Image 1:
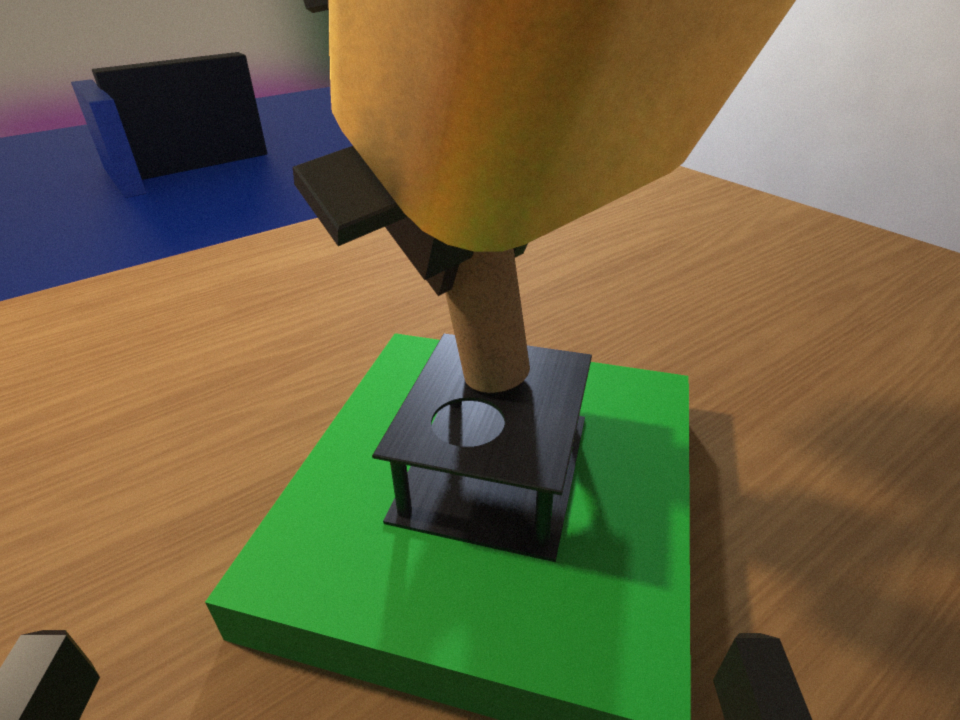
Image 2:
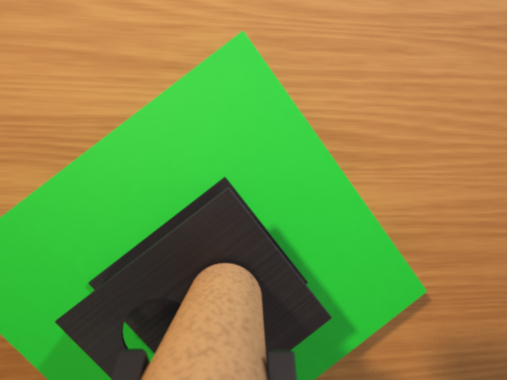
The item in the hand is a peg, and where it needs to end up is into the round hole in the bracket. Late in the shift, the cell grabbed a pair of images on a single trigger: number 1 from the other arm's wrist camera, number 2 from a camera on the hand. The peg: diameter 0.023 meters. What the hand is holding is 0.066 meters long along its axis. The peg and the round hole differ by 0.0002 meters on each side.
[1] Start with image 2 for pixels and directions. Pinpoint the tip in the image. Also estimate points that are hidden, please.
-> [225, 299]

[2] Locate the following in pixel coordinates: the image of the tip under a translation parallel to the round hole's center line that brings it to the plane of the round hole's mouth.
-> [224, 294]

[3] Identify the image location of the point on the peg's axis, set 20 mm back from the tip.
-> [219, 327]

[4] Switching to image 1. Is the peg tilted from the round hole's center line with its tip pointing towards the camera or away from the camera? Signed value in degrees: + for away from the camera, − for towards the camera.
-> 0

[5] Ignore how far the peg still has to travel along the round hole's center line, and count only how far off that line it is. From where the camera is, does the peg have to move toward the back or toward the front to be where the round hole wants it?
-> front

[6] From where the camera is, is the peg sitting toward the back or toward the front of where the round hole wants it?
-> back

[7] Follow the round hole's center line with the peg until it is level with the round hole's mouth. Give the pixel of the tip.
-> [496, 378]

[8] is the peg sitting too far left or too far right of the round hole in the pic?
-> too far right

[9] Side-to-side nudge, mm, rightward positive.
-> -9.8 mm

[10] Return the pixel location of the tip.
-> [496, 370]

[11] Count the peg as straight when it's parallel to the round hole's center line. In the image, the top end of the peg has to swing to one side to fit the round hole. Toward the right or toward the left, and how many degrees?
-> Toward the right, 8°

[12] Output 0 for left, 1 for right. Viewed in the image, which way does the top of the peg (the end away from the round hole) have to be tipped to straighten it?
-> 1

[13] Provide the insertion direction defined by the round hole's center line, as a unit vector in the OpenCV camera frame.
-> [0.02, 0.81, 0.59]

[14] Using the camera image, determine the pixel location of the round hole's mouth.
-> [467, 420]

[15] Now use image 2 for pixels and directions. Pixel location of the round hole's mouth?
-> [159, 333]

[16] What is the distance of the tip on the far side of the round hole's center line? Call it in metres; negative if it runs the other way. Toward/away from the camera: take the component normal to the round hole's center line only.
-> -0.0142

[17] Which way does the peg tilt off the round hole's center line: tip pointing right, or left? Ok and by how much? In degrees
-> 7 deg right

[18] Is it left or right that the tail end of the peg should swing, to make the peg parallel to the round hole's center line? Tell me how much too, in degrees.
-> 7 deg right
